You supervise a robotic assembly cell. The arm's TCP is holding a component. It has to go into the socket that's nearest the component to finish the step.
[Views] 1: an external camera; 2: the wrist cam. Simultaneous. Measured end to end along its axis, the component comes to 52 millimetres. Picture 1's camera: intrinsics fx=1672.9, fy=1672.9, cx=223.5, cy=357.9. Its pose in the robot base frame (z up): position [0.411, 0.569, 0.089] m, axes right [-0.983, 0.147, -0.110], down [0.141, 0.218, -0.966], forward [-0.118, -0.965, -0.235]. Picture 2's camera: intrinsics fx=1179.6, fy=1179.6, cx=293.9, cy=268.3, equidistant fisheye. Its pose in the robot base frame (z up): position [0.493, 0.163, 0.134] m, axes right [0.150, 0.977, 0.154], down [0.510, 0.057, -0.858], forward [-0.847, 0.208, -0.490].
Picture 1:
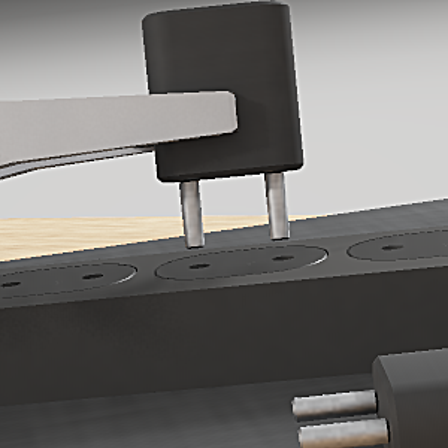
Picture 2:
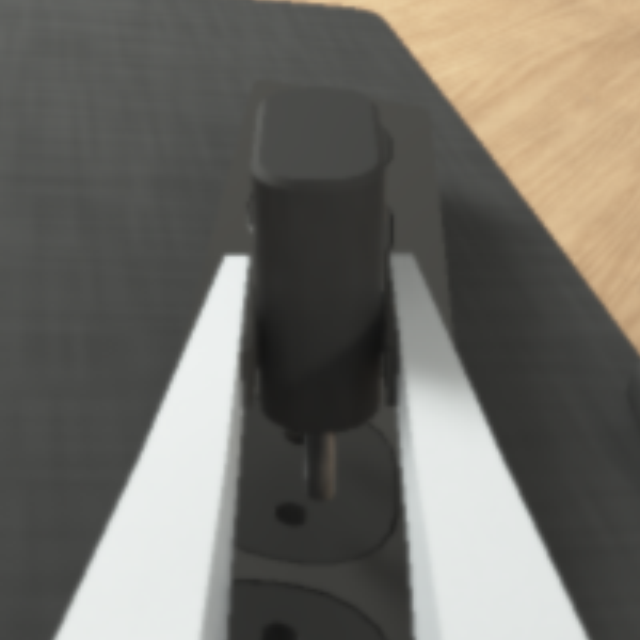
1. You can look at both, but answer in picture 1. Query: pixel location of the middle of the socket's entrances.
(240, 262)
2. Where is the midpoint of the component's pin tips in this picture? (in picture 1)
(237, 244)
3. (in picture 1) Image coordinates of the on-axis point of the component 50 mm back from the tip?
(215, 18)
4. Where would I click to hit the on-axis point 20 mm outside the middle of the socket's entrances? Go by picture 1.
(231, 174)
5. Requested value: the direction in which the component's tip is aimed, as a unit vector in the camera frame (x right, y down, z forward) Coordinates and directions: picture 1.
[0.10, 0.99, 0.07]
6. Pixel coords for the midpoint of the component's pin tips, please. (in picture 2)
(320, 452)
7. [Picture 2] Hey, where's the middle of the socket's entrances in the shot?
(295, 473)
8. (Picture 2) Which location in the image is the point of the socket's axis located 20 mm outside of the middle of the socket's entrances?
(317, 365)
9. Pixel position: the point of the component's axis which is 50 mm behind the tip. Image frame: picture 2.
(318, 141)
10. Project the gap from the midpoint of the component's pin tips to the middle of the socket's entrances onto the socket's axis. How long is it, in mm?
4.6 mm
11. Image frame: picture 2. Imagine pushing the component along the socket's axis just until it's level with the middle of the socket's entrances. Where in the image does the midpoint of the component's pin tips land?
(315, 476)
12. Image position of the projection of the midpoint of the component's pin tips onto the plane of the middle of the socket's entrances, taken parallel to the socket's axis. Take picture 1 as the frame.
(240, 264)
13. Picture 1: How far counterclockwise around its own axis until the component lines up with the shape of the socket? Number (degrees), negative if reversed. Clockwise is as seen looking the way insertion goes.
-2.8
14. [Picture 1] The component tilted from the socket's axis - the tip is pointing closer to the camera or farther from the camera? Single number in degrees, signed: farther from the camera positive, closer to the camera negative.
-9.8
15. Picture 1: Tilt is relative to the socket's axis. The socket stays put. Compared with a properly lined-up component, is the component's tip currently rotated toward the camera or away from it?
The tip is rotated 9.8° toward the camera.
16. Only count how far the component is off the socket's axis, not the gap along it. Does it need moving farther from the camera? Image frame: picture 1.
Yes.
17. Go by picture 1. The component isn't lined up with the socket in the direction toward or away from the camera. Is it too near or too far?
Too near
